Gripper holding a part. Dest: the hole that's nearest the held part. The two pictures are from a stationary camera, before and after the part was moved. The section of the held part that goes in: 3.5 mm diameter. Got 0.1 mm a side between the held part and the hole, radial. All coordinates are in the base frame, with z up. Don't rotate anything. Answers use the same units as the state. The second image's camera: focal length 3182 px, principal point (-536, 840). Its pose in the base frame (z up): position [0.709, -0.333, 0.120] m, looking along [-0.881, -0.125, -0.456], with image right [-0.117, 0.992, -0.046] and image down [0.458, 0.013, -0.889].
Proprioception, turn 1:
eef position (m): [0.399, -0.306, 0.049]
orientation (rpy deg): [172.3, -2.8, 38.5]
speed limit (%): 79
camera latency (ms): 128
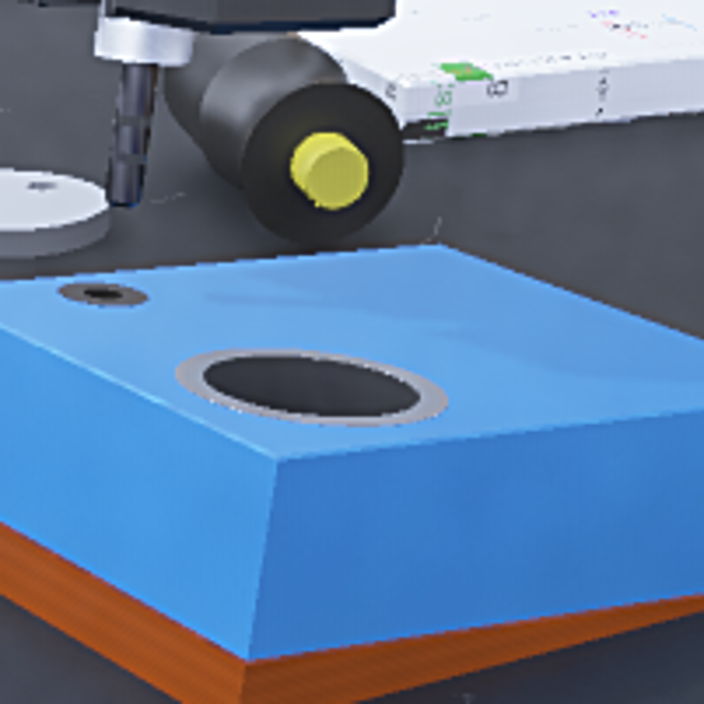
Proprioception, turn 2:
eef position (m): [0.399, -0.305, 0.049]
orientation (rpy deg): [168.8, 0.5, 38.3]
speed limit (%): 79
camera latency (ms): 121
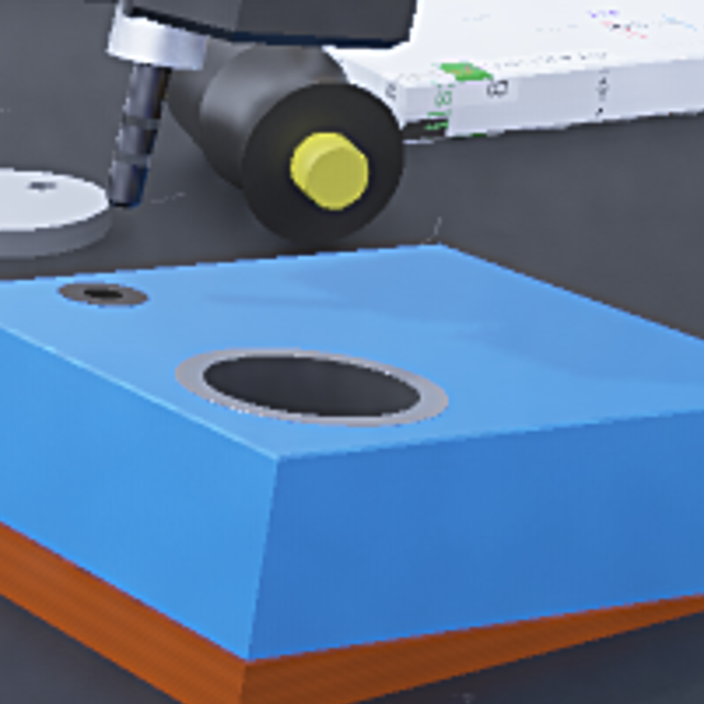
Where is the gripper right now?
[0.399, -0.305, 0.049]
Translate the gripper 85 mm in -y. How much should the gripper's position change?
[0.000, -0.085, 0.000]
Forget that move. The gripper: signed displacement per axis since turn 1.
[0.000, 0.001, 0.000]
